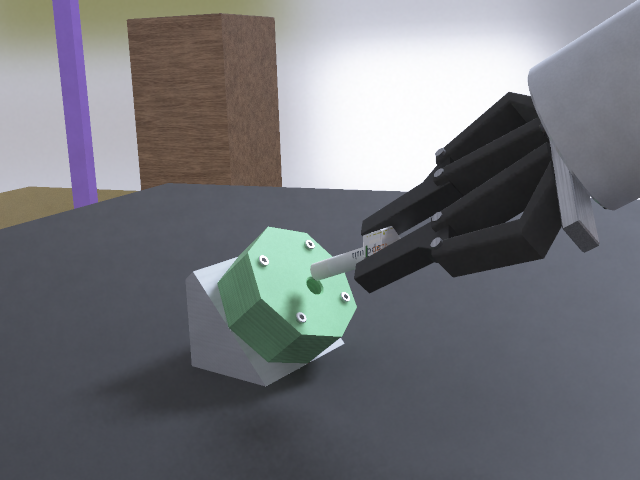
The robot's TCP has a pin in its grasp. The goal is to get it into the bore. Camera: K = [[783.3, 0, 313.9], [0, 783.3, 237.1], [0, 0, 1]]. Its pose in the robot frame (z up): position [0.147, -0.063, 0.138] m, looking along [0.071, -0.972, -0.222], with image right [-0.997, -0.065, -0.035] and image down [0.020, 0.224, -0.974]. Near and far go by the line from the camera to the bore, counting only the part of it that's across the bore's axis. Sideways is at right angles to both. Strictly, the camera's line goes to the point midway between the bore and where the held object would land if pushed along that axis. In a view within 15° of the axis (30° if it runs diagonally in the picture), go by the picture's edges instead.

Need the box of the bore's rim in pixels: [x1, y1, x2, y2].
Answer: [307, 278, 322, 293]
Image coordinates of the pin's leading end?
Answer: [316, 272]
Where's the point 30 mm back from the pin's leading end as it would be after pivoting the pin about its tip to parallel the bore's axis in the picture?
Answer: [357, 234]
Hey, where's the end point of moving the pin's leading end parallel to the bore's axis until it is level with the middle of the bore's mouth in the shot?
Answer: [303, 283]
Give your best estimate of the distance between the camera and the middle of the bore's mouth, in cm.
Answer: 36.0 cm
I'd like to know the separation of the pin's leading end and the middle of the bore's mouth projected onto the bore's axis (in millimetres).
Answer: 9 mm
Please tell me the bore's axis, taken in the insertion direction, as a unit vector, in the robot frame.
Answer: [0.64, -0.41, -0.65]
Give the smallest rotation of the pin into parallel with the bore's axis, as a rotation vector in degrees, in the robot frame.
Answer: [9, 17, -2]
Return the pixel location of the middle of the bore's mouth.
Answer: [314, 285]
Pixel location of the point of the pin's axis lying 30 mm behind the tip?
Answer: [370, 254]
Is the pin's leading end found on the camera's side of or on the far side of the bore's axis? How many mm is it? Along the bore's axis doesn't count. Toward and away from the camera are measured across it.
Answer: camera's side, 5 mm
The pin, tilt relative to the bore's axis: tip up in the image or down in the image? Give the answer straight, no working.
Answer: up
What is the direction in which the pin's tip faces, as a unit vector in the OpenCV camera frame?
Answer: [-0.77, 0.27, 0.58]
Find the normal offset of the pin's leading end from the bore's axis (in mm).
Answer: 7 mm
